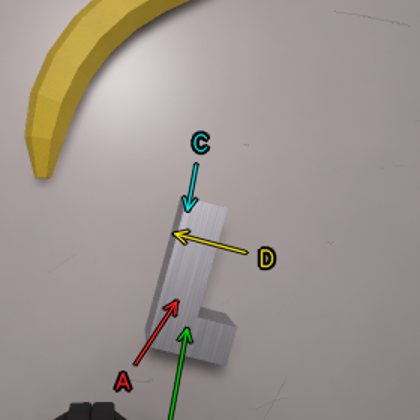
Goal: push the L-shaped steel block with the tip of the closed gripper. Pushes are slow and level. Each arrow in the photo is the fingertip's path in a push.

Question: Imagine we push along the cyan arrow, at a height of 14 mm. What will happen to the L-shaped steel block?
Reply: It slides along with almost no turn.
